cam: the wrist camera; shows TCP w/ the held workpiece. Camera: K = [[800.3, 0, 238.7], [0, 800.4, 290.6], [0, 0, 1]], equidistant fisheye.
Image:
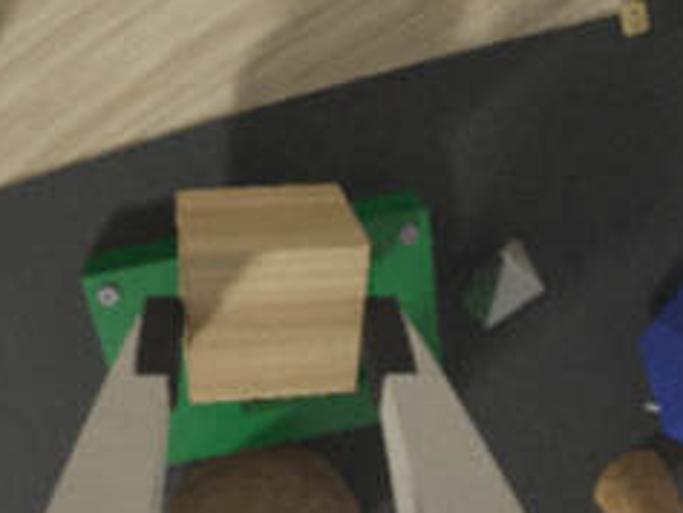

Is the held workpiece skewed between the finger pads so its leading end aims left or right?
left
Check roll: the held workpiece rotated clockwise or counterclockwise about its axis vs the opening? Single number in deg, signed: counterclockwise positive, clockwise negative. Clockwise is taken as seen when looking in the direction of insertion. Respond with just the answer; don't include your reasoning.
-11
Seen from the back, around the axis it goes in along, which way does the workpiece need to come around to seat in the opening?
Counterclockwise
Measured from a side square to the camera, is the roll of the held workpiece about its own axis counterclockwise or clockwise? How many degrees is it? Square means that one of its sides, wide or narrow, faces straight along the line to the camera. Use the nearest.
clockwise, 15 degrees
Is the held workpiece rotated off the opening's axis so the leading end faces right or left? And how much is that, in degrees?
left, 2 degrees
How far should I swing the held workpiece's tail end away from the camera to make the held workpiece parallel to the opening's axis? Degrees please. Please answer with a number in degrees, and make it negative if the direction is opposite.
-6
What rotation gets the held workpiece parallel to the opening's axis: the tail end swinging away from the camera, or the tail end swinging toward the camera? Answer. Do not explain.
toward
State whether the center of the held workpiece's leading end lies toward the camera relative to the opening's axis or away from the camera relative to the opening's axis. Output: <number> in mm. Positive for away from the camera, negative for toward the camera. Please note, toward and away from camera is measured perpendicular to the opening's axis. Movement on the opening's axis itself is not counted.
-26.2
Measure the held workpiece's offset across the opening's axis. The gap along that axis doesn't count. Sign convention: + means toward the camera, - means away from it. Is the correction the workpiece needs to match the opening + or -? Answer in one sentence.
The correction is -.
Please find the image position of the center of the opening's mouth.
[308, 335]
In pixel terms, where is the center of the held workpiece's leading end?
[256, 257]
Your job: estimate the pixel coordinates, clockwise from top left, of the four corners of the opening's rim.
[221, 284], [371, 254], [386, 380], [249, 408]
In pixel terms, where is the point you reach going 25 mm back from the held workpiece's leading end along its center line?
[273, 316]
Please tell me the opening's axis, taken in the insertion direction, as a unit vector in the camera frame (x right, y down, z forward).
[-0.06, -0.44, 0.90]
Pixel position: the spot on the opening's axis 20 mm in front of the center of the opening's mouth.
[320, 377]
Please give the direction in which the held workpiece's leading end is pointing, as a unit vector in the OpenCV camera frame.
[-0.12, -0.51, 0.85]
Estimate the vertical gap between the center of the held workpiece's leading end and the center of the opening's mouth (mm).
4.6 mm
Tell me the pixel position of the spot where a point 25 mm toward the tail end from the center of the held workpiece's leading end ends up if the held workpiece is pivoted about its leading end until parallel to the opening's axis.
[266, 306]
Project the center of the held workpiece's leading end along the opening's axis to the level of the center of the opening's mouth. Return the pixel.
[255, 250]
